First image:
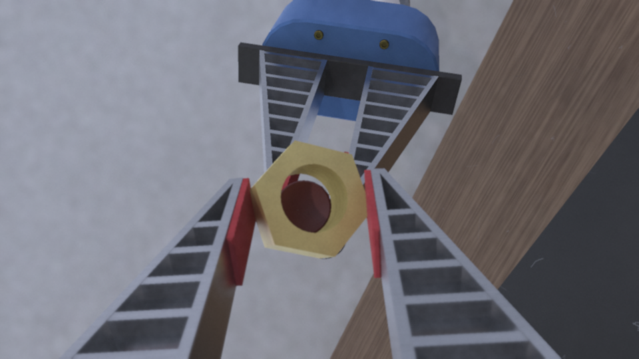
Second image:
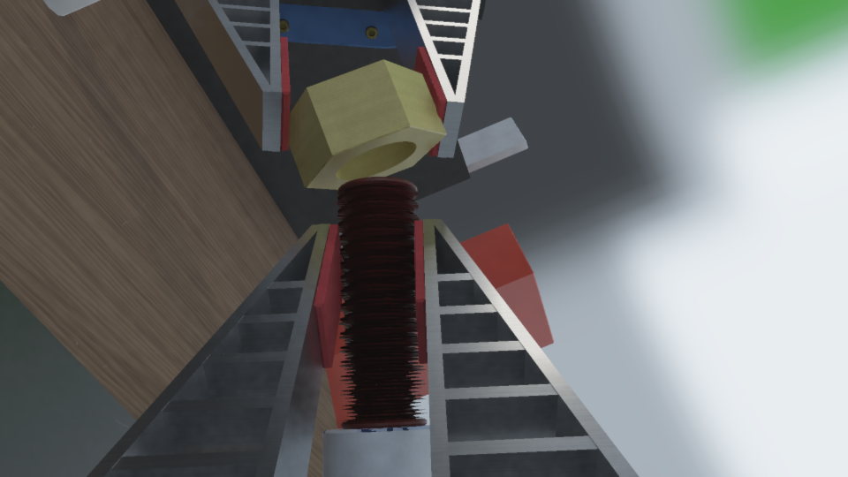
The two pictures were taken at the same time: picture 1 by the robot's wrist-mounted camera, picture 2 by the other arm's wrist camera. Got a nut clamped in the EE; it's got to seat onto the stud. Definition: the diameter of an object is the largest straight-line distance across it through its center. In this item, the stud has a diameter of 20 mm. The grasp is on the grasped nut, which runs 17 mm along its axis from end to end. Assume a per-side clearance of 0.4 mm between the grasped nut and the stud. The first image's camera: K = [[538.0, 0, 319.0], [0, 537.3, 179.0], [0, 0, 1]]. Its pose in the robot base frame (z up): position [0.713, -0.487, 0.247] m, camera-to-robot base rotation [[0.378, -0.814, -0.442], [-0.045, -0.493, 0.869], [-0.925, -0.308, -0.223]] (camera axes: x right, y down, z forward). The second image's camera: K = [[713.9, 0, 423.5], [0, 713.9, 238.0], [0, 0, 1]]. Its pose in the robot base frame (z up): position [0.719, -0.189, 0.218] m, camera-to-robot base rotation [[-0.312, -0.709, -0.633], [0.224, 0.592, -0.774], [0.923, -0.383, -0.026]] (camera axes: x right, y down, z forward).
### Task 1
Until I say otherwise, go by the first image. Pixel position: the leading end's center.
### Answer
(301, 205)
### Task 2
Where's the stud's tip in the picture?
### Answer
(303, 207)
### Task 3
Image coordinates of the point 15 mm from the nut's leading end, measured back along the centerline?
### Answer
(313, 198)
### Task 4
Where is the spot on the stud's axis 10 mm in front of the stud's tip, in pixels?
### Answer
(300, 203)
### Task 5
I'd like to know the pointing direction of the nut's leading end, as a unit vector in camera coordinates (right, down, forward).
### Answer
[-0.27, 0.17, 0.95]
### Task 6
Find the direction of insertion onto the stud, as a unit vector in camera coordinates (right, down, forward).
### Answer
[0.06, 0.17, 0.98]
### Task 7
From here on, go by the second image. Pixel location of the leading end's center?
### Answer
(376, 161)
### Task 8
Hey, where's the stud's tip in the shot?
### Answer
(377, 188)
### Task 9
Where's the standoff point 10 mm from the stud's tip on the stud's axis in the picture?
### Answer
(376, 149)
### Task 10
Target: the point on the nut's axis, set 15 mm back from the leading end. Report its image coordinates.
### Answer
(355, 106)
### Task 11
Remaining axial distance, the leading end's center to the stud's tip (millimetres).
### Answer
7 mm
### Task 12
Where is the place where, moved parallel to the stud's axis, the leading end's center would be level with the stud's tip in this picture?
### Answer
(377, 188)
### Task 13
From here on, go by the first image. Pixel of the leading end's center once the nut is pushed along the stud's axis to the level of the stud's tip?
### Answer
(303, 207)
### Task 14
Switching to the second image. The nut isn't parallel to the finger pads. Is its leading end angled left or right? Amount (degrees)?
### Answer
right, 19°
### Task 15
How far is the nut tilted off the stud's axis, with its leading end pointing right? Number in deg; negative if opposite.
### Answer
+19
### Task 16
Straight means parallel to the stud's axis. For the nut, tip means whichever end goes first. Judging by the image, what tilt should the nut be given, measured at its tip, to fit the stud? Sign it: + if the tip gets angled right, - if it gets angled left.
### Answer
-19°
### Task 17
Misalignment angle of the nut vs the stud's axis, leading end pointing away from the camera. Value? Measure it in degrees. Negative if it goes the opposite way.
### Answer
+2
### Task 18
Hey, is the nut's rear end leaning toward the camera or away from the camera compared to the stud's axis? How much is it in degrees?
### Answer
toward, 2°
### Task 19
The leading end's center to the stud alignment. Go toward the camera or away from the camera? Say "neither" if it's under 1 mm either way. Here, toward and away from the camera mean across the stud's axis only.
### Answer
neither
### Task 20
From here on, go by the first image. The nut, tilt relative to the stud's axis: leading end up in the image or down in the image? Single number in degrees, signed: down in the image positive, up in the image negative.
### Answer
0
